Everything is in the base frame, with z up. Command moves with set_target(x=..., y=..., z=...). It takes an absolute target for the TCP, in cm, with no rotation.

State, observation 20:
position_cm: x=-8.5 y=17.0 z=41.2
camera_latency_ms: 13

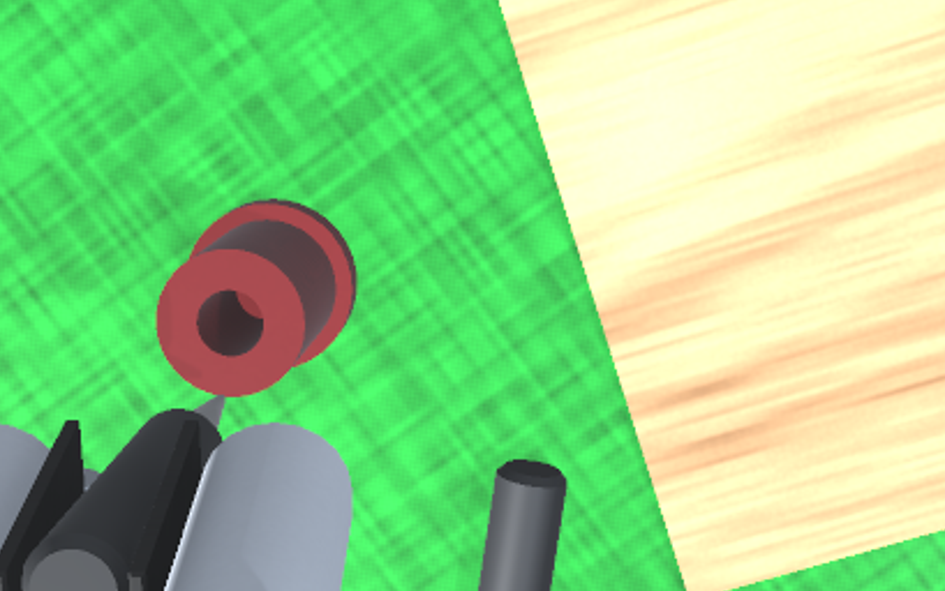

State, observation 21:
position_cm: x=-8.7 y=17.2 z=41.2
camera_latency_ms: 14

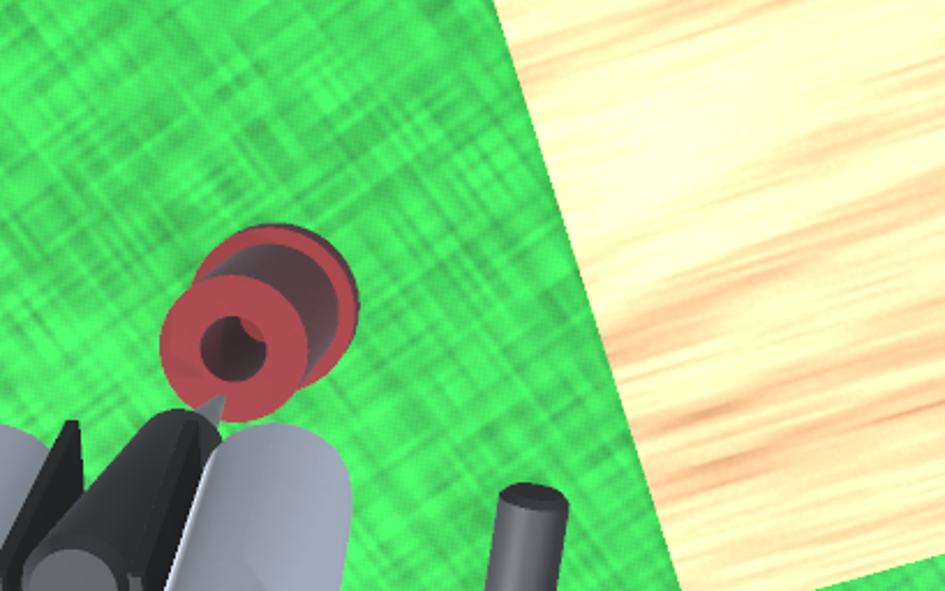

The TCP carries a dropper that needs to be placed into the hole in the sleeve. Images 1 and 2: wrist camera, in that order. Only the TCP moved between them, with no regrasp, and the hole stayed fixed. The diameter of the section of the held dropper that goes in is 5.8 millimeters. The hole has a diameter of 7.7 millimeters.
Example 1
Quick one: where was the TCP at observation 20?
x=-8.5 y=17.0 z=41.2
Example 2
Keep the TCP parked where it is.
set_target(x=-8.7, y=17.2, z=41.2)
